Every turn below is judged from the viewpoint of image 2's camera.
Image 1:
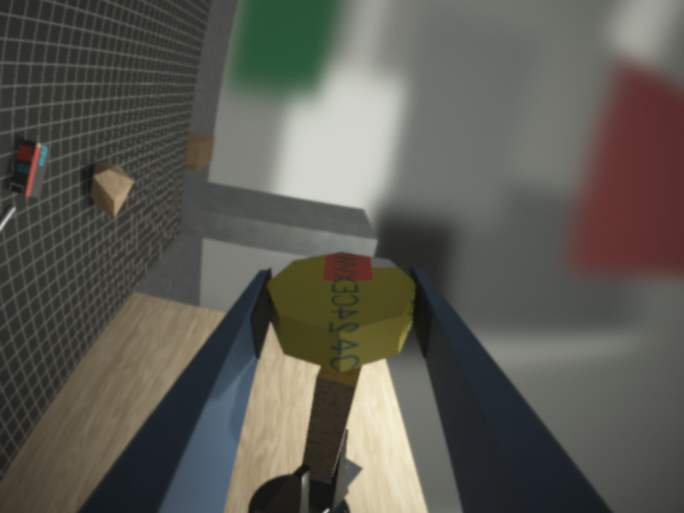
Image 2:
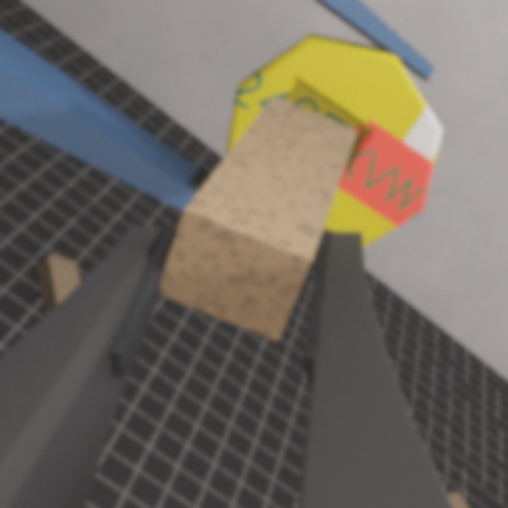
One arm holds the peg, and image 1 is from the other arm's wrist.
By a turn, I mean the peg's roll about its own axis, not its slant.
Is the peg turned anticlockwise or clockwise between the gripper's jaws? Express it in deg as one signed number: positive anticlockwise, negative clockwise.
-21
